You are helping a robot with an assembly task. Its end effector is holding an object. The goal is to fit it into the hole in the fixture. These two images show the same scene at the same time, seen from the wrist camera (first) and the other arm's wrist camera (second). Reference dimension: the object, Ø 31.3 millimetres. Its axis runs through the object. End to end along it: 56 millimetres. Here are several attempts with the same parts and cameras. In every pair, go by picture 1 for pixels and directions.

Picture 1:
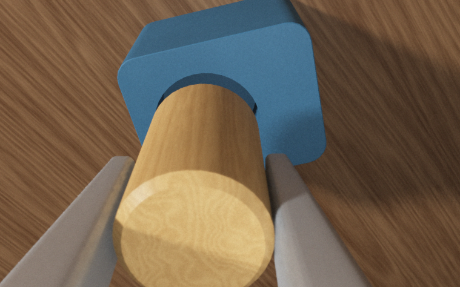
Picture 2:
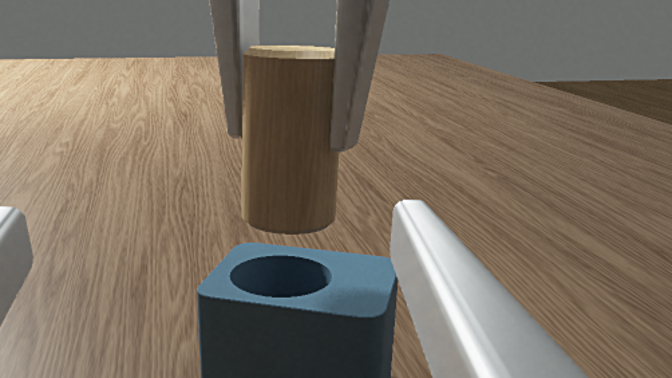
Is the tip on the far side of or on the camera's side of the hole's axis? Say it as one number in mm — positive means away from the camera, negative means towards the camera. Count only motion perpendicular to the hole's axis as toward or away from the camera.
-4.9
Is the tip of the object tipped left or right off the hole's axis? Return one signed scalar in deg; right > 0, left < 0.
0.5
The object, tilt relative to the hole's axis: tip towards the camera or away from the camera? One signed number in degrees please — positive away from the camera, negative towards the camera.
2.9

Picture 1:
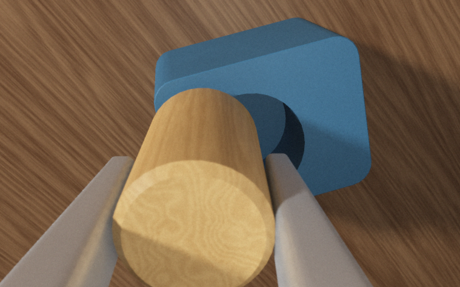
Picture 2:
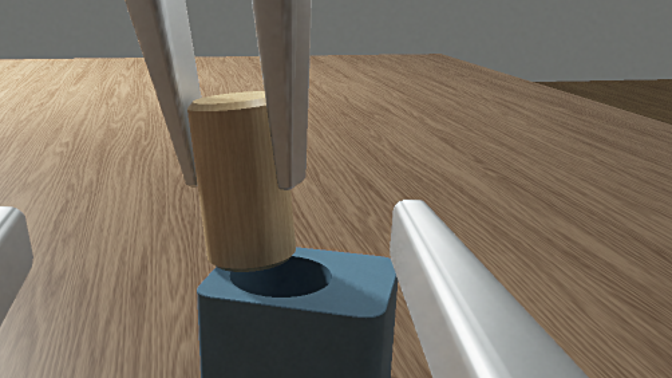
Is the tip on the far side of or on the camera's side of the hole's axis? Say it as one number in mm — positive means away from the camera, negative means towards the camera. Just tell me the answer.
-8.6
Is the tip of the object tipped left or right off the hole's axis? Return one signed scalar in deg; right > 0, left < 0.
6.2
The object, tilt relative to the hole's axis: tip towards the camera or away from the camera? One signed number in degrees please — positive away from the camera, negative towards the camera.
2.0

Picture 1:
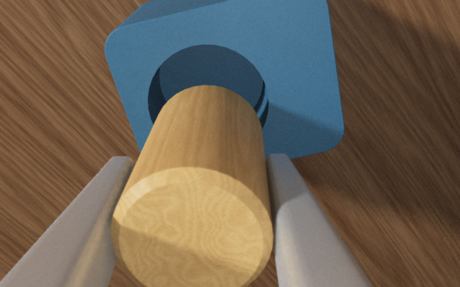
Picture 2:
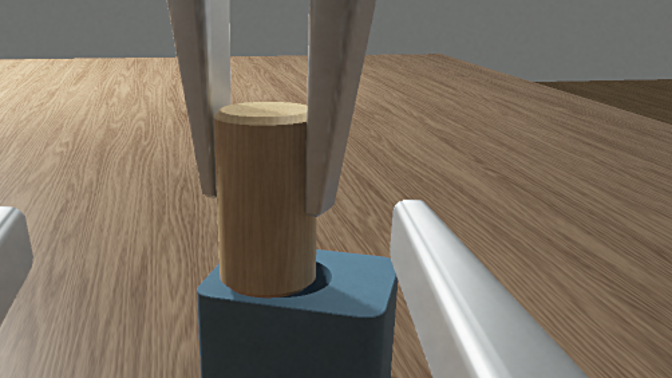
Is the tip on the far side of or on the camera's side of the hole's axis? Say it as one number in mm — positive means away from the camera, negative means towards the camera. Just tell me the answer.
8.6
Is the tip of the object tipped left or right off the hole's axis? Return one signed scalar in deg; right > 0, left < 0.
1.3
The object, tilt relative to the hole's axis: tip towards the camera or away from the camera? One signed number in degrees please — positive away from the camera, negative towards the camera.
0.7

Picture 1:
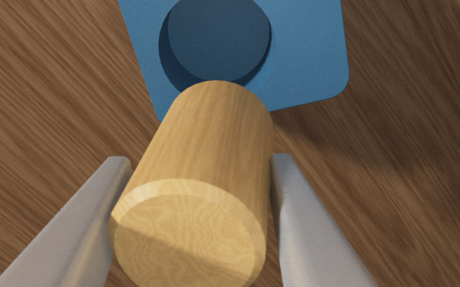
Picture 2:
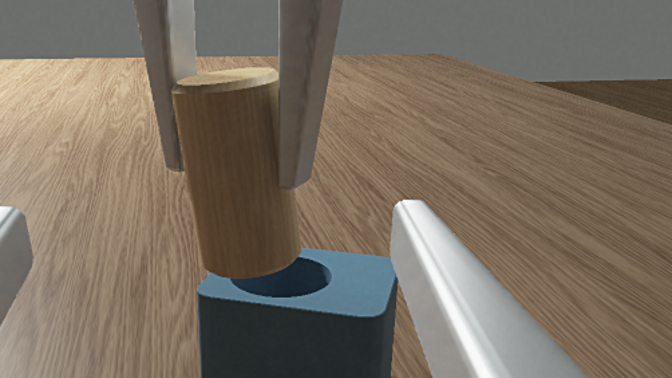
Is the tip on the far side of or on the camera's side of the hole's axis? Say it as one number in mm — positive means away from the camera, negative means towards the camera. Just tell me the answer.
19.7
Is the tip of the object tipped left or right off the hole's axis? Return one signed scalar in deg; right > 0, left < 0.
6.3
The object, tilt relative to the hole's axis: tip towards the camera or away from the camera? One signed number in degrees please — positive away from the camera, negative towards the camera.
-3.4

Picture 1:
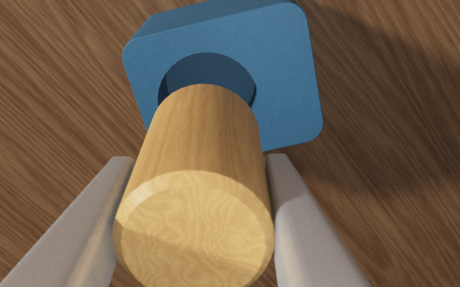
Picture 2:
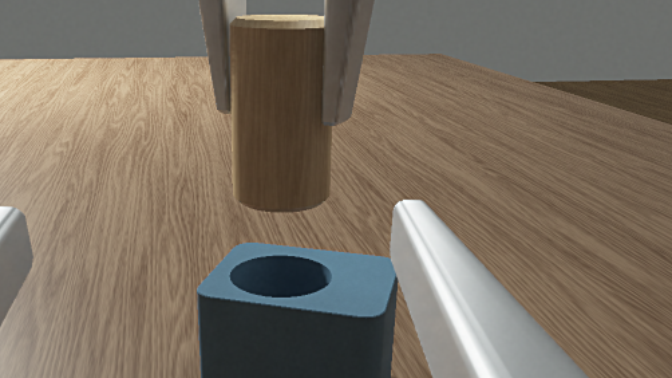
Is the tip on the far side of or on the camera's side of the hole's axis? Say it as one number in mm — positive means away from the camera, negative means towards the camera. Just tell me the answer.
0.0
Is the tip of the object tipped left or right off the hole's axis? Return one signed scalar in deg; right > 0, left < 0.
0.0
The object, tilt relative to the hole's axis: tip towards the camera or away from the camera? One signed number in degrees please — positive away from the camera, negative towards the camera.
0.0

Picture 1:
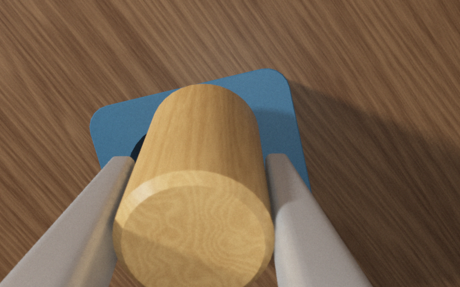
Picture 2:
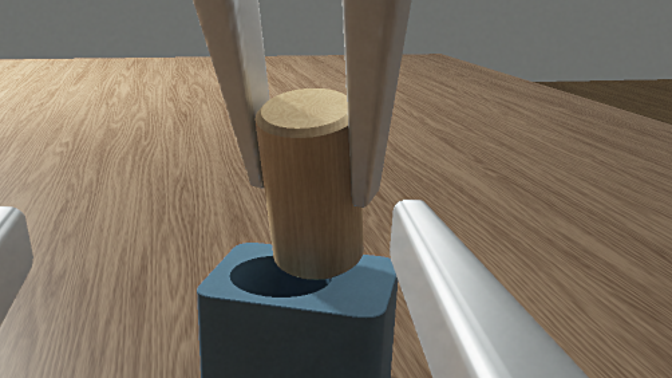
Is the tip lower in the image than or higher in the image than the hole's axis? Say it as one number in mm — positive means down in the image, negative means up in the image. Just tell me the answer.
-13.9
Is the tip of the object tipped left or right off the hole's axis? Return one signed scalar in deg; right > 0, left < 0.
-1.5
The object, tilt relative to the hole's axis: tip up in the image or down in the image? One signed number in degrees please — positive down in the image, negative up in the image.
-15.7
